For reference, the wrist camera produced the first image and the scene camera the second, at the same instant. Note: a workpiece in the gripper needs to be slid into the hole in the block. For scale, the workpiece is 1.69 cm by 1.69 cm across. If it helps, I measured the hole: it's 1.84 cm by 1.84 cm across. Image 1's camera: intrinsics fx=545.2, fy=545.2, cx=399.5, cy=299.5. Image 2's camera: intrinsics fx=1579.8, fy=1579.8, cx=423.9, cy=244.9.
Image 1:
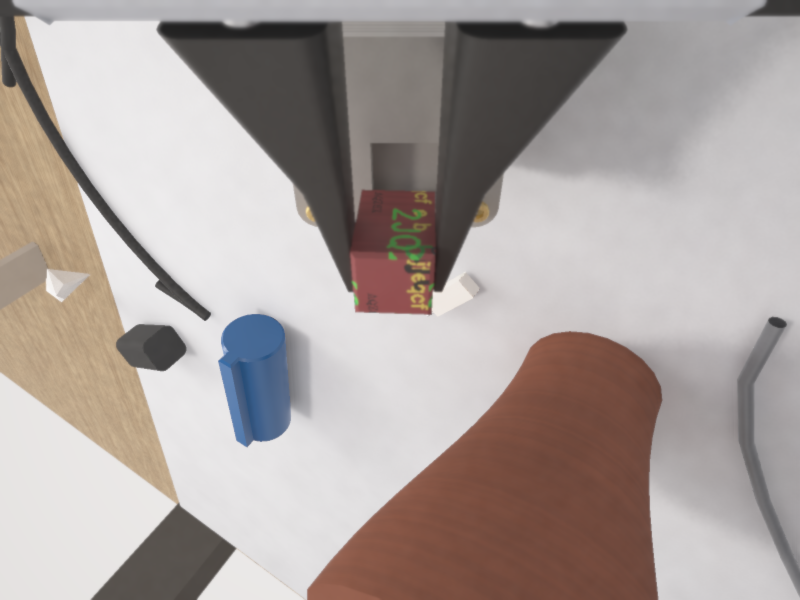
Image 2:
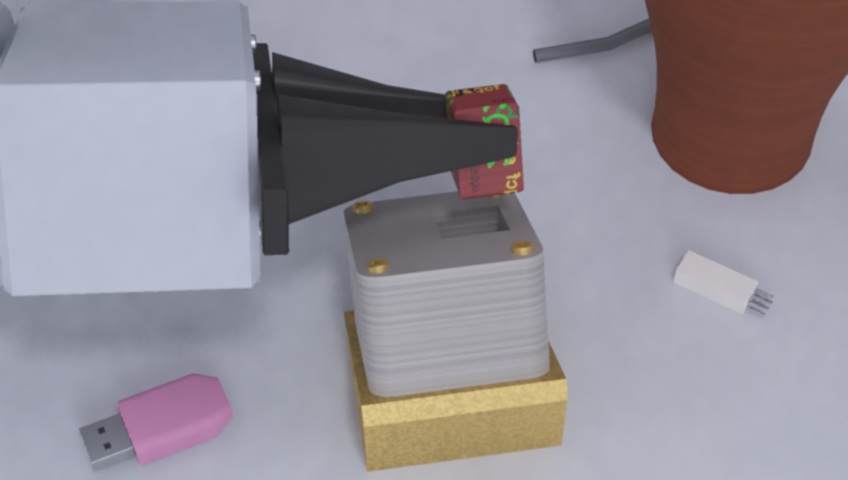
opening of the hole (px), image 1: (408, 177)
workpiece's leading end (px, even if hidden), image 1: (398, 218)
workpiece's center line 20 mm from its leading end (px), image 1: (394, 272)
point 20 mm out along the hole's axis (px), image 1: (409, 224)
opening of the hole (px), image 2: (470, 221)
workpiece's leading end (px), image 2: (487, 184)
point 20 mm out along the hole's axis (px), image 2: (465, 151)
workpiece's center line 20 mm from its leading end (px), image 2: (482, 114)
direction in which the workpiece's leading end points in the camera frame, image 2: [0.08, 0.90, 0.43]
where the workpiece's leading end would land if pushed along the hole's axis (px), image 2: (489, 222)
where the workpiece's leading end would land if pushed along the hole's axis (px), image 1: (398, 194)

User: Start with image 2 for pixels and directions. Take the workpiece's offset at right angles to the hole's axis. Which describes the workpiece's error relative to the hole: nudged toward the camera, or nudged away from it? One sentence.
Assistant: It's nudged toward the camera.

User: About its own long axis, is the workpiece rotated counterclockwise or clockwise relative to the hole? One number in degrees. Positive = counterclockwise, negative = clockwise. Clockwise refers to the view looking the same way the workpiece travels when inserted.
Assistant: 0

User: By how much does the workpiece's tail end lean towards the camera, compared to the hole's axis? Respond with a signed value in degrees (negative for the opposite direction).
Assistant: +3

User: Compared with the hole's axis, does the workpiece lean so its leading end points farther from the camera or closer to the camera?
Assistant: farther
